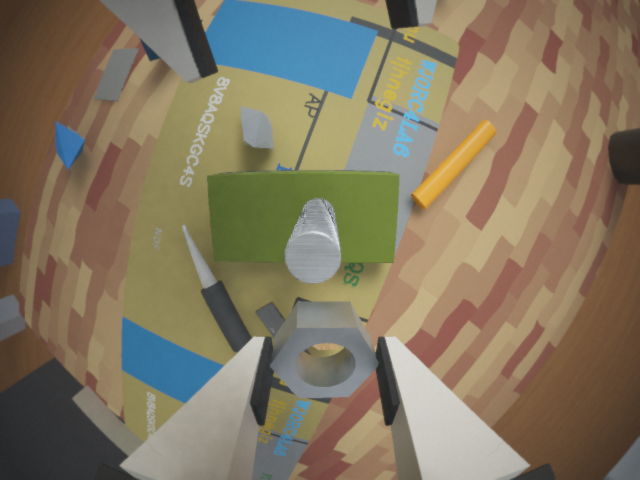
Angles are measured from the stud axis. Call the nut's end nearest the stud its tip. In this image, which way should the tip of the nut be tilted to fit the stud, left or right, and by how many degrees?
Right, 3.6 degrees
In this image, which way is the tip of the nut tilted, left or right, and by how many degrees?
Left, 3.6 degrees
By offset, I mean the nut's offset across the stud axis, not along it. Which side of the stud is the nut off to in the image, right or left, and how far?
Right, 4.8 mm
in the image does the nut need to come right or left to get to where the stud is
left
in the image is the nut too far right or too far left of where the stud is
too far right
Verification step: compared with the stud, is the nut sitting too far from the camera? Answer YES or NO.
YES
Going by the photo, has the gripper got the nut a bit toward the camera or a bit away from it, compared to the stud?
A bit away from the camera, 31.3 mm.
